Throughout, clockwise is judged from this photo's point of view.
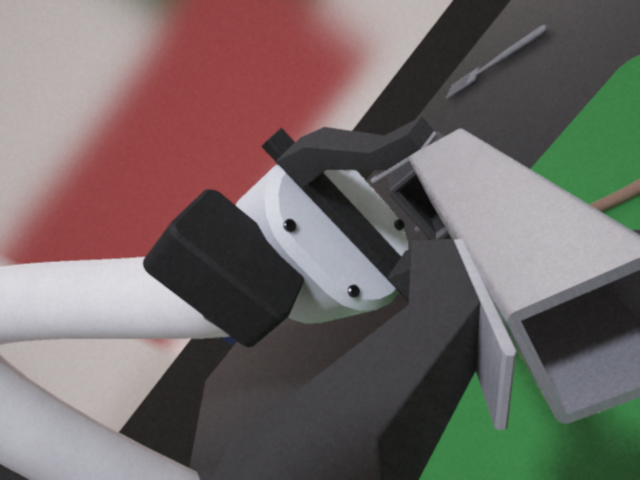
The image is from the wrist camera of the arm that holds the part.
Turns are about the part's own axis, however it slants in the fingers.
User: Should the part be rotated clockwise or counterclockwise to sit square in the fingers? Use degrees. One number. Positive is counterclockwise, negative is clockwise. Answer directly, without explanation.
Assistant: -26
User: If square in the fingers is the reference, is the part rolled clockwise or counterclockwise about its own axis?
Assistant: Counterclockwise
